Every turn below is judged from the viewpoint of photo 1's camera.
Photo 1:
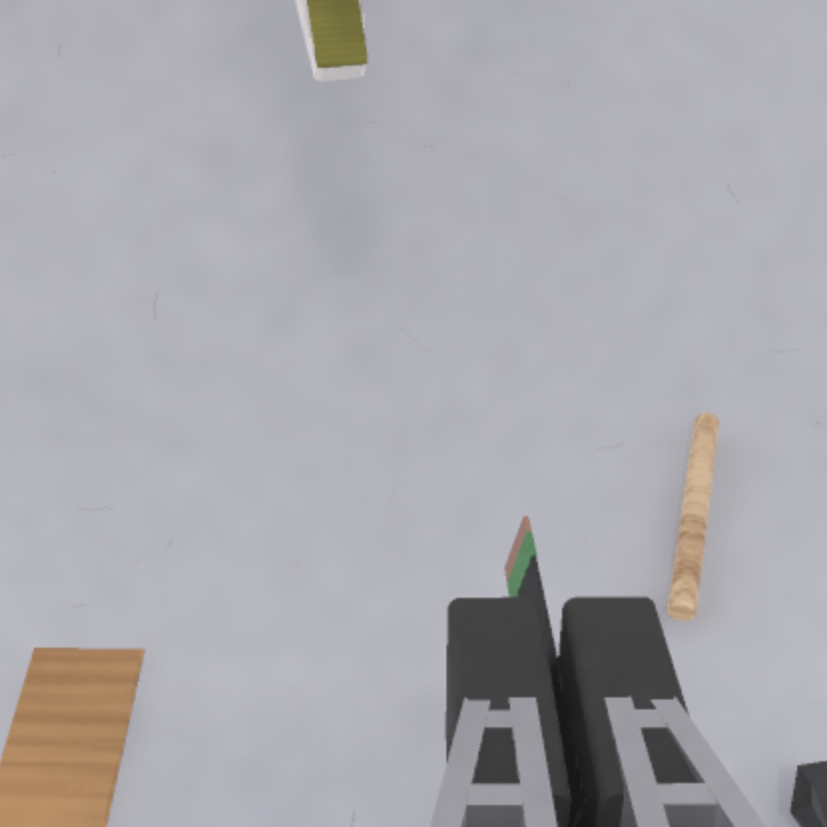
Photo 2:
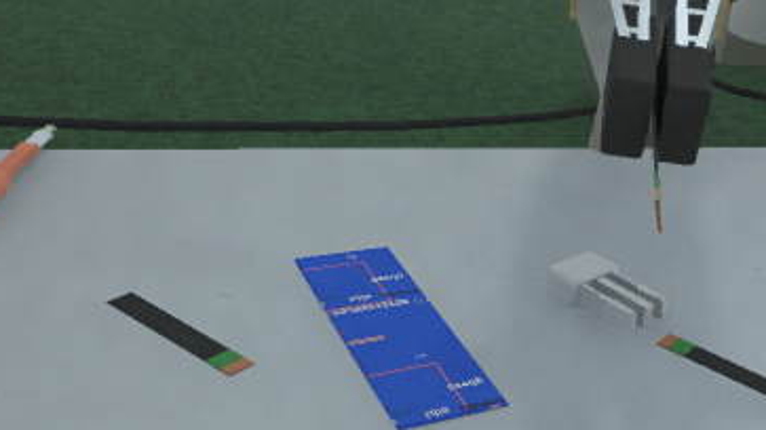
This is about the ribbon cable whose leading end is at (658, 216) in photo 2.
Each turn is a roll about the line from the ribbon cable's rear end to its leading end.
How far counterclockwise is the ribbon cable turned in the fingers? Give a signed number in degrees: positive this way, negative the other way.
-16

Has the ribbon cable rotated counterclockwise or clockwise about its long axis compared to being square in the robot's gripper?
Clockwise
